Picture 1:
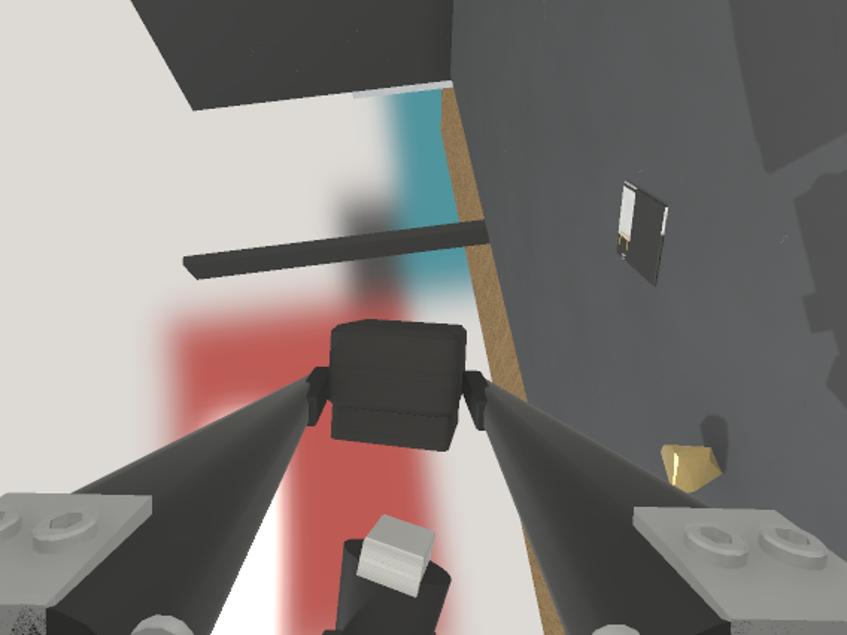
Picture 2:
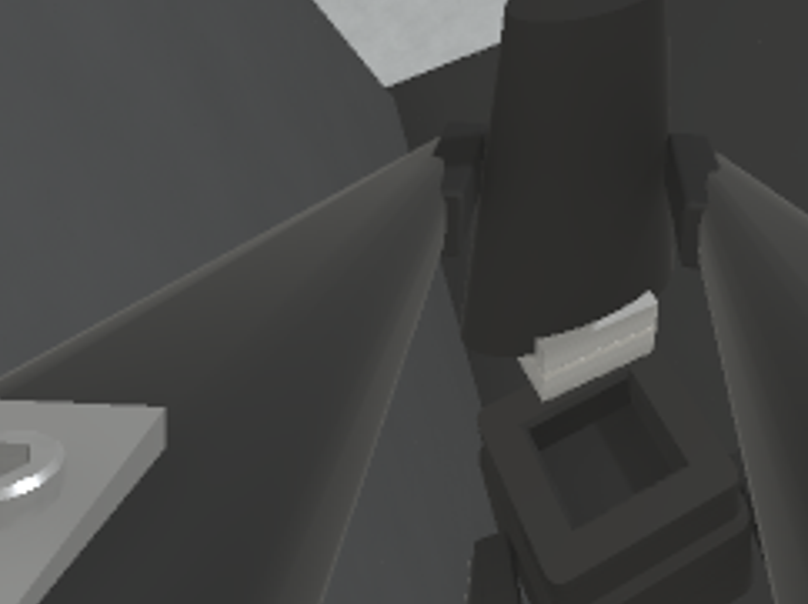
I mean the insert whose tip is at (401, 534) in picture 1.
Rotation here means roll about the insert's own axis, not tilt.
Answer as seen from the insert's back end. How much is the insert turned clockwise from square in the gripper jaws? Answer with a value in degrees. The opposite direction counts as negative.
-31
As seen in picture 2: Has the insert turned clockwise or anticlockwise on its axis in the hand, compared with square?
anticlockwise
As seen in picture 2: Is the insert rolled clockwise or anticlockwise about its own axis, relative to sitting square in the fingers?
anticlockwise
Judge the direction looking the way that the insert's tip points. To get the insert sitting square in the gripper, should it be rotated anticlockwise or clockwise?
clockwise
